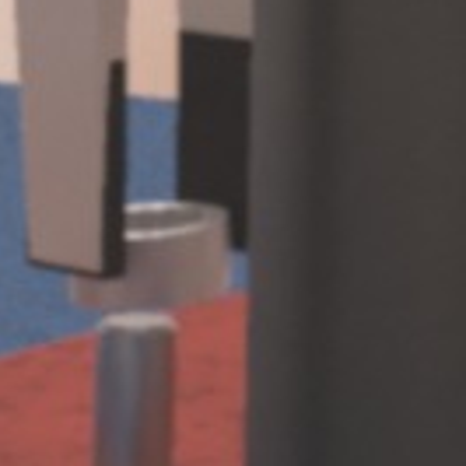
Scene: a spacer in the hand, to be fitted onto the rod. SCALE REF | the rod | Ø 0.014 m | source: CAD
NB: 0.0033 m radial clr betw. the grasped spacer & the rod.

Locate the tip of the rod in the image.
(137, 320)
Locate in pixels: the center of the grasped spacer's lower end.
(151, 292)
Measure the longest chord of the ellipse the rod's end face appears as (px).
68 px
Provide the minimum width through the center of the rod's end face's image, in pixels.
13 px
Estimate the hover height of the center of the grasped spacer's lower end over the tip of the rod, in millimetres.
5 mm
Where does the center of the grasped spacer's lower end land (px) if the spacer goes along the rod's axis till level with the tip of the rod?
(150, 318)
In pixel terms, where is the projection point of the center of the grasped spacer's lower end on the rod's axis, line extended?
(138, 294)
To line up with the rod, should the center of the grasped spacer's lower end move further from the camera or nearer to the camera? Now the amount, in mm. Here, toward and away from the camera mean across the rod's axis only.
Unclear from this view: probably between 4 mm nearer and 9 mm further. I'd look again from closer, or from another side.
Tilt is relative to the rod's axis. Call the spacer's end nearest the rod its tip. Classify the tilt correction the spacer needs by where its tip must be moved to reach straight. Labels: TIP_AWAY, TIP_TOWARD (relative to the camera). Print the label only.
TIP_TOWARD
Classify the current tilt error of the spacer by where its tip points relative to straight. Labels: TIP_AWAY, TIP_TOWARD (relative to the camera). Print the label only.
TIP_AWAY
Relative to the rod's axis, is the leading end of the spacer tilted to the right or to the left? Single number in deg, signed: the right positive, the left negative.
5
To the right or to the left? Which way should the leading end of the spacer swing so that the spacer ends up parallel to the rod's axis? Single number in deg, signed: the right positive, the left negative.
-5
